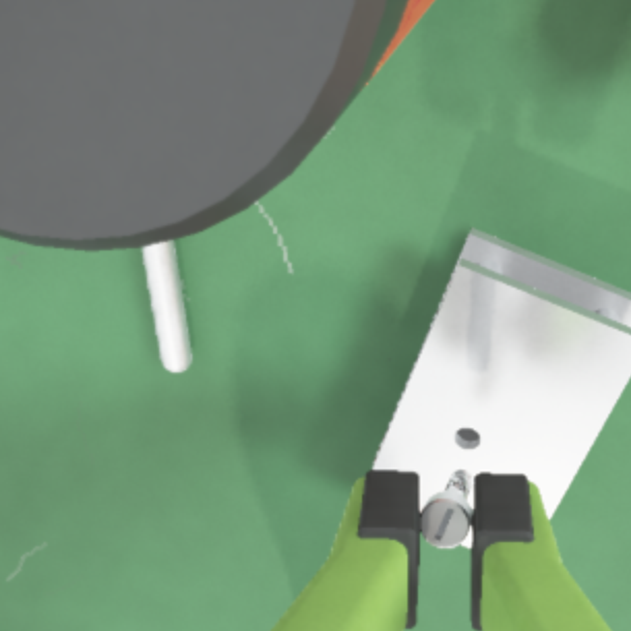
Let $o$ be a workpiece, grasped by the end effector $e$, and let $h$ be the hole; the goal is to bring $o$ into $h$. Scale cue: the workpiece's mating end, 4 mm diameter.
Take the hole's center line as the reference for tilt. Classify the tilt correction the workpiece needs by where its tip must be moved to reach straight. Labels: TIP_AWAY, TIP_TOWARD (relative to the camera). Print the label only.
TIP_TOWARD
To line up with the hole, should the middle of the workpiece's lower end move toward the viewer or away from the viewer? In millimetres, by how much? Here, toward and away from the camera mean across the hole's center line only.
0.7 mm away
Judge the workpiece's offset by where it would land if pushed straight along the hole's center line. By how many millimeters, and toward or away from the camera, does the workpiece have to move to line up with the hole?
0.7 mm away from the camera.
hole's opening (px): (467, 438)
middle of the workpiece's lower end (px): (461, 480)
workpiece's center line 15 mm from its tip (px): (449, 509)
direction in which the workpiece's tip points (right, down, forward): [0.14, -0.21, 0.97]
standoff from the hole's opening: 12.7 mm
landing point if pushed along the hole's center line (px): (472, 436)
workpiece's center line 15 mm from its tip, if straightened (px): (447, 539)
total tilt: 19.6°
